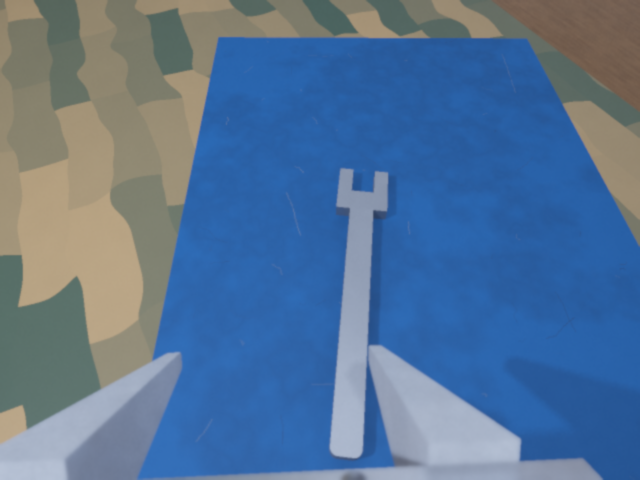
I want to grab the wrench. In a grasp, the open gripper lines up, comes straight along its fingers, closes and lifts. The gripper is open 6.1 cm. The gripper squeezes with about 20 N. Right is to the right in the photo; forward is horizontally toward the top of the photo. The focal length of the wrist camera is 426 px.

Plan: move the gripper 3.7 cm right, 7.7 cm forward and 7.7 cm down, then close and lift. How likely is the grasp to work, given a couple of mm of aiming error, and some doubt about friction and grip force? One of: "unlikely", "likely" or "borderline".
likely

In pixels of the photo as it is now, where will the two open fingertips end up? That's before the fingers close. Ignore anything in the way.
(303, 274) and (408, 271)

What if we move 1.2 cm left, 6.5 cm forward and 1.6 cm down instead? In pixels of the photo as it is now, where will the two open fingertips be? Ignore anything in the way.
(191, 226) and (329, 223)

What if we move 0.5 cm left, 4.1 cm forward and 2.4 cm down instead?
(202, 284) and (345, 280)

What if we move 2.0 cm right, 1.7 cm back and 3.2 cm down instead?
(250, 437) and (416, 429)

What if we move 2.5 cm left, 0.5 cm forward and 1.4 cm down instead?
(125, 358) and (295, 352)

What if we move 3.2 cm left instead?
(81, 359) and (270, 352)

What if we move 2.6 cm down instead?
(198, 383) and (360, 376)
